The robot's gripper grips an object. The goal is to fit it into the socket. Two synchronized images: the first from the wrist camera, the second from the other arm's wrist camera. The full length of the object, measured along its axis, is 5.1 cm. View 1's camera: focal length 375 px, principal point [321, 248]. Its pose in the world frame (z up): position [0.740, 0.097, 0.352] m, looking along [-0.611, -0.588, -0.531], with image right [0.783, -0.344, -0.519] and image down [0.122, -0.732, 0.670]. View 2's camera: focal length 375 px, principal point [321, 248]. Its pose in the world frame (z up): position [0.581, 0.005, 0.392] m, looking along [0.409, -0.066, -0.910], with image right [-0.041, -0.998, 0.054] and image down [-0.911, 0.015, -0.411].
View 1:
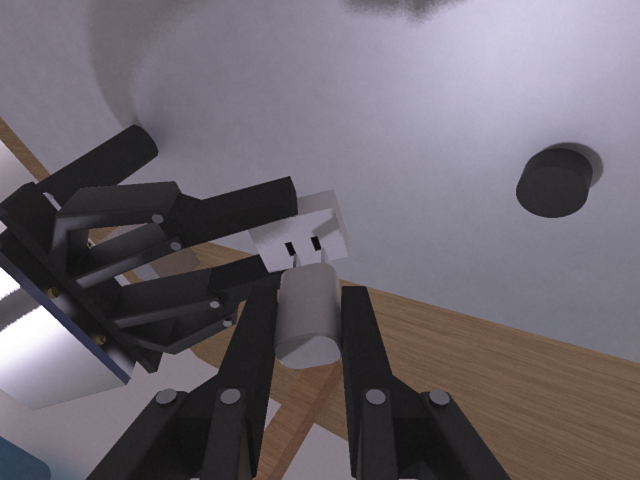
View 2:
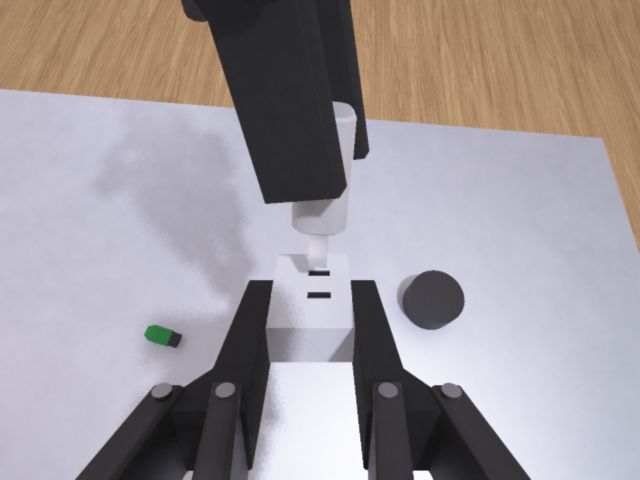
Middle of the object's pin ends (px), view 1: [311, 255]
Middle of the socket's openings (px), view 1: [303, 246]
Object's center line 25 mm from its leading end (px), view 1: [309, 296]
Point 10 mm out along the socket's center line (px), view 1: [301, 260]
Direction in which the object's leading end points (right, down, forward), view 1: [0.00, -0.64, 0.77]
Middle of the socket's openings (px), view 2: [319, 283]
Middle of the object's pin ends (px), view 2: [317, 256]
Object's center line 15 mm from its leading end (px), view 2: [319, 220]
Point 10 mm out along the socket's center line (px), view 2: [319, 261]
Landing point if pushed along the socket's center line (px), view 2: [317, 276]
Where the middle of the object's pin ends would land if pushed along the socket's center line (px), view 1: [312, 243]
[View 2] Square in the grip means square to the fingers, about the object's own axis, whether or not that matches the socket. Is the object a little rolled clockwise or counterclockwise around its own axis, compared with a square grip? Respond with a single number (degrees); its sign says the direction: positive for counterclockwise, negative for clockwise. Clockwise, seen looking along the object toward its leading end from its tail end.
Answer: 17.4
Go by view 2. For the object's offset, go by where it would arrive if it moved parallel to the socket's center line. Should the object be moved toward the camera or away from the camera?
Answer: toward the camera
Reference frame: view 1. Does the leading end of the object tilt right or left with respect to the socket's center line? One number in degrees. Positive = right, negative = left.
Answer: -2.1
